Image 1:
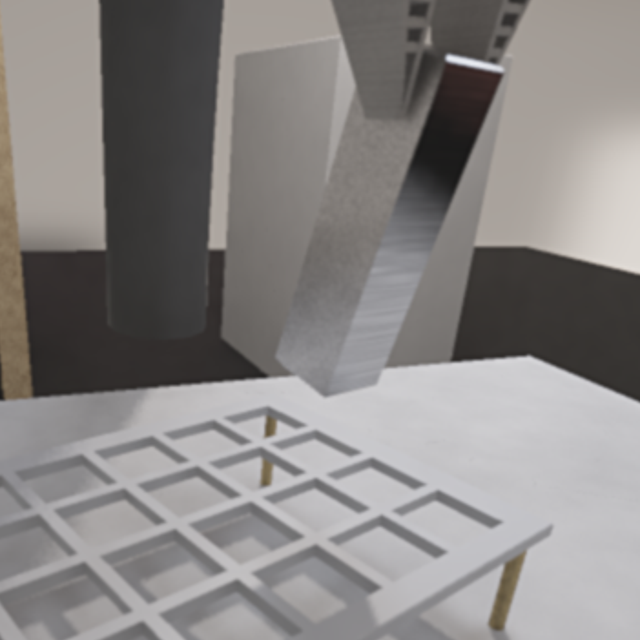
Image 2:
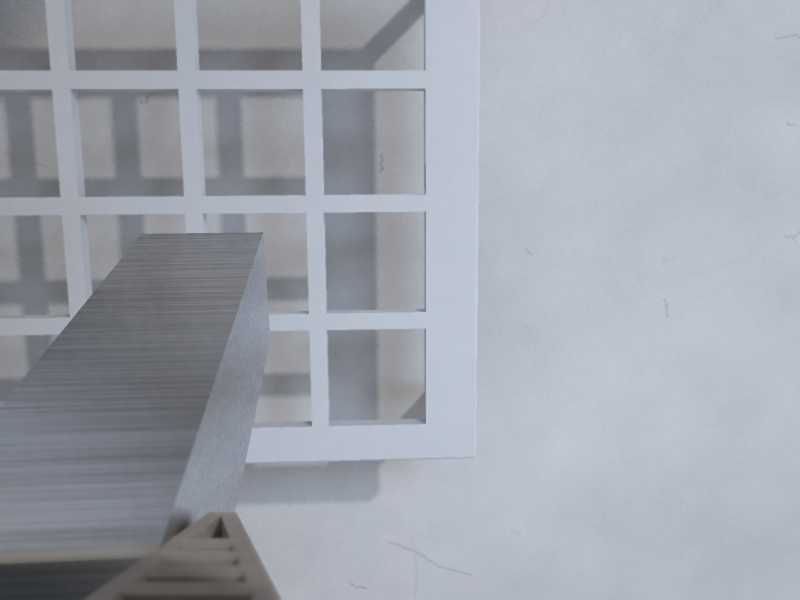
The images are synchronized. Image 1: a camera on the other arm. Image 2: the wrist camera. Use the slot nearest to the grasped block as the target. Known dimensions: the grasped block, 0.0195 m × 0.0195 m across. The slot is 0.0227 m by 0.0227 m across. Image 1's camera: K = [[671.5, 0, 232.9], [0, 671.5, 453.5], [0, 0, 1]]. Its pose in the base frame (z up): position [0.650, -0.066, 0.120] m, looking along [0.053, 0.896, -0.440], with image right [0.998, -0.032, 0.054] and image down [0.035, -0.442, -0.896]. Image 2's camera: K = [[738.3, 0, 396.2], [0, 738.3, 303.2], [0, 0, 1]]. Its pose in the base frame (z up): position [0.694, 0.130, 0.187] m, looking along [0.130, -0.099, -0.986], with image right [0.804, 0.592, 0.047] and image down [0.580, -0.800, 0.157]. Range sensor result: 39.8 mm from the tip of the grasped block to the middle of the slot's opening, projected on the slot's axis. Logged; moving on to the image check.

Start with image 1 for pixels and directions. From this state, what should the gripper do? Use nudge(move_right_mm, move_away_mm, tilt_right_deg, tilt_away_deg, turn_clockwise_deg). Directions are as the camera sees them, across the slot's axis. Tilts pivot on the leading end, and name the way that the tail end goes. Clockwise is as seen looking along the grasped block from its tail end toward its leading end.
nudge(1.9, 1.5, -11, 9, 0)
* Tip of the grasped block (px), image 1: (325, 373)
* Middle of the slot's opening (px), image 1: (316, 502)
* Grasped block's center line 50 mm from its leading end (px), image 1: (393, 179)
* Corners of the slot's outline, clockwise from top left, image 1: (261, 497), (316, 477), (371, 508), (316, 532)
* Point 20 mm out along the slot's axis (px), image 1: (324, 440)
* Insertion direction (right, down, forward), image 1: [-0.05, 0.90, 0.44]
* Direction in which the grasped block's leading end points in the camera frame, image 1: [-0.22, 0.78, 0.58]
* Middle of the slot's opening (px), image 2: (256, 264)
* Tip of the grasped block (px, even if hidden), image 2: (209, 287)
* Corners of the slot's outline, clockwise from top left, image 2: (202, 213), (306, 212), (308, 313), (207, 315)
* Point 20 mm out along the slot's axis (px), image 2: (242, 275)
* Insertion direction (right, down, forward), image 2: [-0.05, -0.16, 0.99]
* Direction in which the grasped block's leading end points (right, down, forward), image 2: [-0.07, -0.39, 0.92]
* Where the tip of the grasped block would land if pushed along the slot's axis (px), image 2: (245, 262)
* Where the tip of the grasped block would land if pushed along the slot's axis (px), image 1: (309, 504)
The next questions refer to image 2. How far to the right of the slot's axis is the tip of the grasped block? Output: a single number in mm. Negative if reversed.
-2.4
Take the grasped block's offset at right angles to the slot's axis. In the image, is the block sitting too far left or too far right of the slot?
Left
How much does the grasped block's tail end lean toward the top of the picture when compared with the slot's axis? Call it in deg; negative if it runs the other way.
-14
